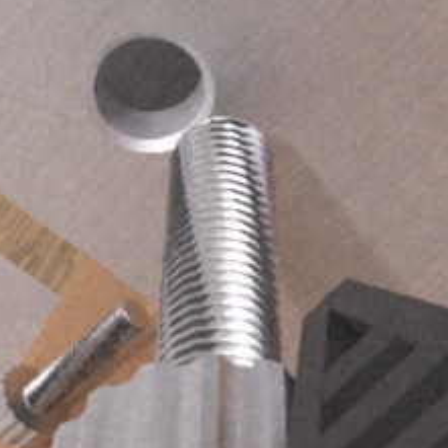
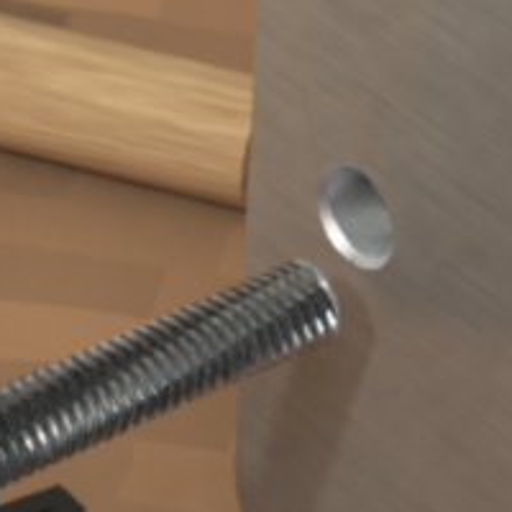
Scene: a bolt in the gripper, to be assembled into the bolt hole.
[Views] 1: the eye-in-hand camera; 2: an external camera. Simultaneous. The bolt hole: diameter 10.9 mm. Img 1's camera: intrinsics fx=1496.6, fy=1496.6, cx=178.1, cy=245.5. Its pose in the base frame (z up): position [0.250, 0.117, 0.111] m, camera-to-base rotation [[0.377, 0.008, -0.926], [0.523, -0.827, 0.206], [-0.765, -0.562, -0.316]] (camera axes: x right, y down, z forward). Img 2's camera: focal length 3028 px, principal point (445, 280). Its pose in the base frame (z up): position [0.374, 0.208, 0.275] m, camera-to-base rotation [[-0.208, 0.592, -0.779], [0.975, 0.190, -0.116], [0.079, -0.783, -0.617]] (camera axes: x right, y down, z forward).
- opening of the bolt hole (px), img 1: (149, 93)
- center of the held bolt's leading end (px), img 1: (222, 160)
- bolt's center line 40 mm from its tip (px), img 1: (217, 426)
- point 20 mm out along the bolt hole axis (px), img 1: (144, 187)
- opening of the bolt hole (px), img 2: (354, 215)
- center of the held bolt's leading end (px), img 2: (313, 300)
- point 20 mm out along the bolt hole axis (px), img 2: (210, 282)
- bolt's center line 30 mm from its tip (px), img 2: (84, 400)
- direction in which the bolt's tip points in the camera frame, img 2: [0.78, -0.34, 0.53]
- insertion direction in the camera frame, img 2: [0.74, -0.37, 0.56]
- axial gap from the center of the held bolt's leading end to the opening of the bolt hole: 6.3 mm
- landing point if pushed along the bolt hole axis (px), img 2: (357, 279)
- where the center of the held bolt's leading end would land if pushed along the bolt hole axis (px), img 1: (220, 132)
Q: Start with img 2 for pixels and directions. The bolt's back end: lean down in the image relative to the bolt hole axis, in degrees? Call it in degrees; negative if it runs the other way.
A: -2
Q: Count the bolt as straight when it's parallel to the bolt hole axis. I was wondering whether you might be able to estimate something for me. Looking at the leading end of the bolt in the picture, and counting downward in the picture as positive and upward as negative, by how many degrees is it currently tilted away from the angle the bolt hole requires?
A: +2°
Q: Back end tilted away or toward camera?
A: away
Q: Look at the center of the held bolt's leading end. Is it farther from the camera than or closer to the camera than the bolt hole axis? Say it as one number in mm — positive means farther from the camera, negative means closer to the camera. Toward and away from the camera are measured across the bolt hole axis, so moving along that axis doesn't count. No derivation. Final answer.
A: 5.0
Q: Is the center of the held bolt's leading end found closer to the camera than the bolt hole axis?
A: no
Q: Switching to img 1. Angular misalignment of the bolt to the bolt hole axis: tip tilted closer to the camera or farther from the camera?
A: closer
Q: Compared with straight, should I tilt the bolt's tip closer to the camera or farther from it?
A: Farther from the camera.
